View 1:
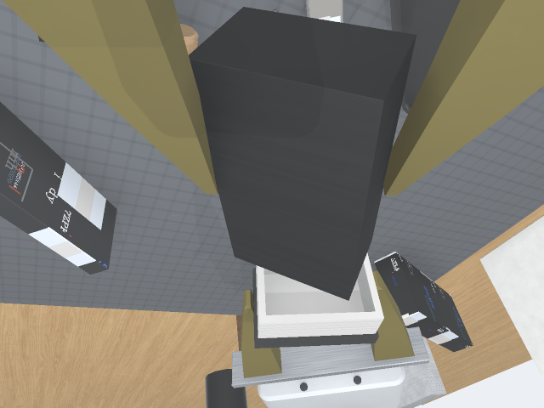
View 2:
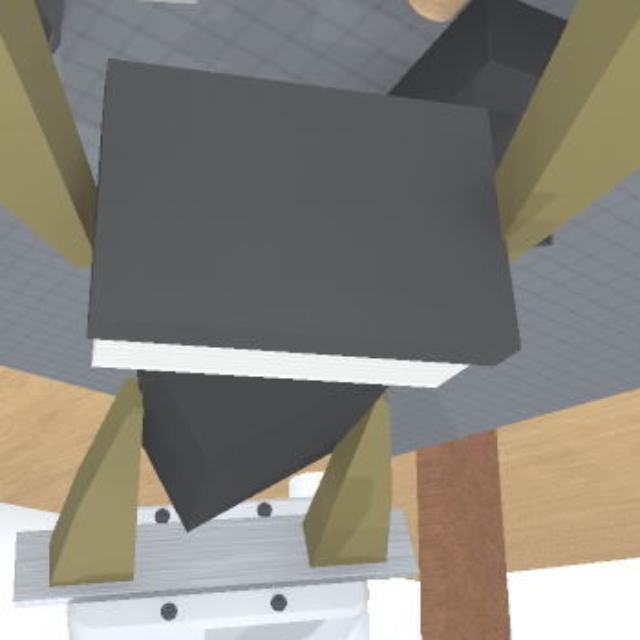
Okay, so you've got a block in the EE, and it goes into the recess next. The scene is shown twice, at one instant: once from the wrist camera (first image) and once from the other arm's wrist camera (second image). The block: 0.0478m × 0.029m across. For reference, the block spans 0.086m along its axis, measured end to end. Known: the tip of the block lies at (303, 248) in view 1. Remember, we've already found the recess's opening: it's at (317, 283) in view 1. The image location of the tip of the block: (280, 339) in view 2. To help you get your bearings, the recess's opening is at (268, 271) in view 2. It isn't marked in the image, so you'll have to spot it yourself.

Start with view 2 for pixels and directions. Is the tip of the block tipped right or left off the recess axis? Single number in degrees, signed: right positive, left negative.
-6.5
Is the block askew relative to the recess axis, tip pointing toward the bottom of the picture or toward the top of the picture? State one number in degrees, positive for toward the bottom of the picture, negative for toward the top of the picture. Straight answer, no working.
-1.0
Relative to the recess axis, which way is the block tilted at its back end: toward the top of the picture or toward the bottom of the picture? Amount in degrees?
Down, 1.0 deg
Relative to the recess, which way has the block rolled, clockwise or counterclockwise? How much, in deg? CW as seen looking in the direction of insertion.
Clockwise, 28.8 deg
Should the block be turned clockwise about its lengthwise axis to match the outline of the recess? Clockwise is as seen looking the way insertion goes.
No
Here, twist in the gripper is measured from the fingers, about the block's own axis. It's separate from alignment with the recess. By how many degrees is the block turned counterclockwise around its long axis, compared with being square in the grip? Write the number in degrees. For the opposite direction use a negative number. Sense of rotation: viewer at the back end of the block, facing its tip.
-24.3
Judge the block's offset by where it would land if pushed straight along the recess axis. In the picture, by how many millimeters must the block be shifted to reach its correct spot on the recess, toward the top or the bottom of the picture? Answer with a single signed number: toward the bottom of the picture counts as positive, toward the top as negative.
-0.8 mm
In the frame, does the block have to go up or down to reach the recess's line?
It has to go up in the frame.
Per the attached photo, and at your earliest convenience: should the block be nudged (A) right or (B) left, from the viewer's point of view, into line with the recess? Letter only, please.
B
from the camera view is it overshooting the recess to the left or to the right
to the right
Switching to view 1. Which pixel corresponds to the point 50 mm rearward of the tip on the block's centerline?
(302, 158)
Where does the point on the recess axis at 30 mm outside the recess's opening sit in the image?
(326, 245)
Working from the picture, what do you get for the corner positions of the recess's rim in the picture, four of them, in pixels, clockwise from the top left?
(263, 257), (361, 255), (375, 311), (265, 315)
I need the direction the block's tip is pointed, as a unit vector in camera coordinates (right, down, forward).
[0.05, 0.65, 0.76]
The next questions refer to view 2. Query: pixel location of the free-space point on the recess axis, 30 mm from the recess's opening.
(231, 333)
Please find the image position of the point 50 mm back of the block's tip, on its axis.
(251, 410)
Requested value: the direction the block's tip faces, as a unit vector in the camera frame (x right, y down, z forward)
[0.10, -0.41, -0.91]
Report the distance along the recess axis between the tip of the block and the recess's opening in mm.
29.0 mm
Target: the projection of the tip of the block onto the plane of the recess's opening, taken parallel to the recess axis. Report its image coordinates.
(325, 281)
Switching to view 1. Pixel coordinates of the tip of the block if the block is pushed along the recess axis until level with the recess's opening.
(296, 285)
